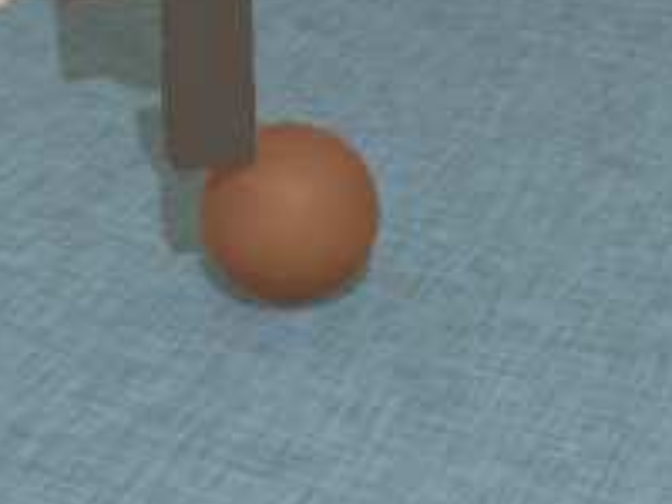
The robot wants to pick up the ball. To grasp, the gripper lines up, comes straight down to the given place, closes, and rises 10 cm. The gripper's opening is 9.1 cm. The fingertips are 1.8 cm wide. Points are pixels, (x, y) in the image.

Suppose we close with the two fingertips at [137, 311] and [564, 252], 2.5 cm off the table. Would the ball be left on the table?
Yes.
